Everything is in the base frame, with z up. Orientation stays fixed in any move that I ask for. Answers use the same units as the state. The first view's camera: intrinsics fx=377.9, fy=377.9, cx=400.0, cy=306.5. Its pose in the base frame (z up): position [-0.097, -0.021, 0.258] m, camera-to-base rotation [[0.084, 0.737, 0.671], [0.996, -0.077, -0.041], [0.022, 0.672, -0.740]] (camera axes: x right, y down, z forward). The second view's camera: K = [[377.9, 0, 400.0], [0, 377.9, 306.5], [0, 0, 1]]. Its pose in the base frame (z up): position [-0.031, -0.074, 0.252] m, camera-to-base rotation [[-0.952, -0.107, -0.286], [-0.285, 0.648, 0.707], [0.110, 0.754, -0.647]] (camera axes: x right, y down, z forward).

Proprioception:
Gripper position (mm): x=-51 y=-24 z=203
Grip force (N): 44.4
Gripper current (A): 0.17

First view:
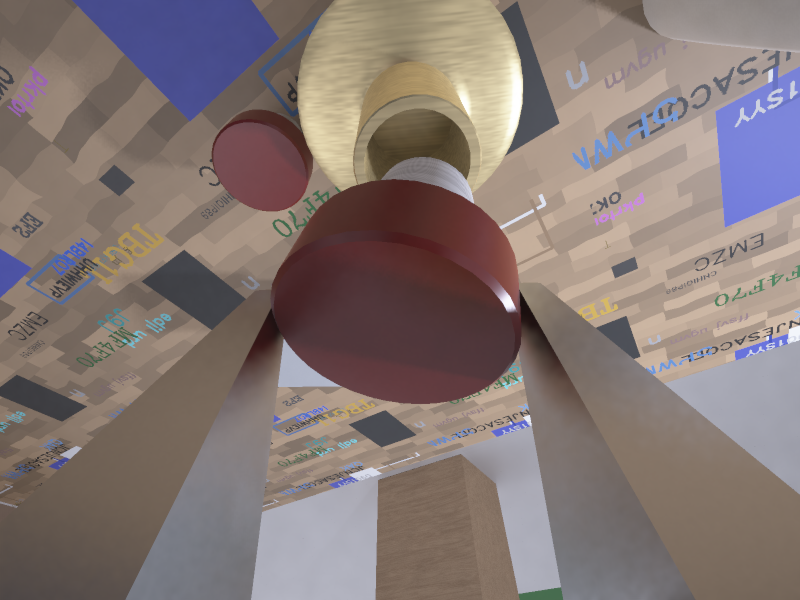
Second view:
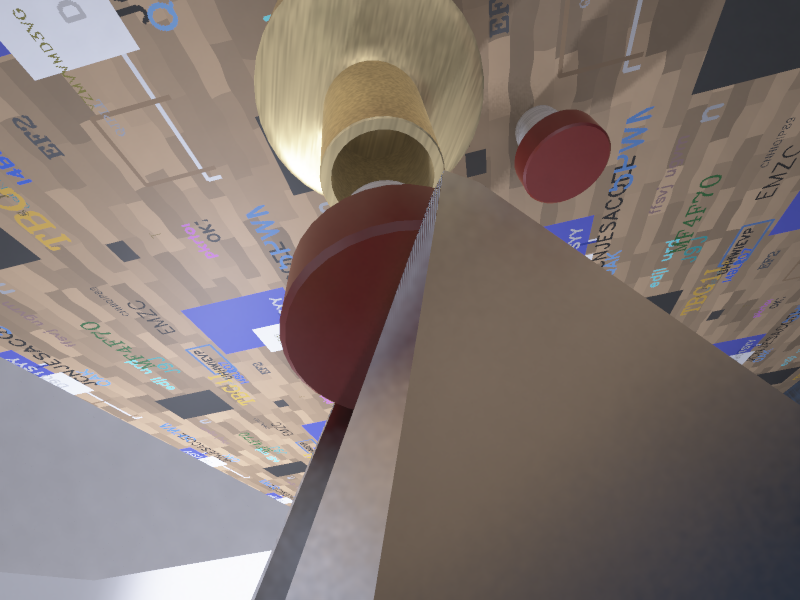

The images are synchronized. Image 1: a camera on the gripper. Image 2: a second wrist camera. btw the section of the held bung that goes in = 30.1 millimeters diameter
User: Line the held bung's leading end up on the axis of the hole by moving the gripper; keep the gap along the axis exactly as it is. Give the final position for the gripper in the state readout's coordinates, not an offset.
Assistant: x=-52 y=-25 z=203
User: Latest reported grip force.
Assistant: 44.4 N
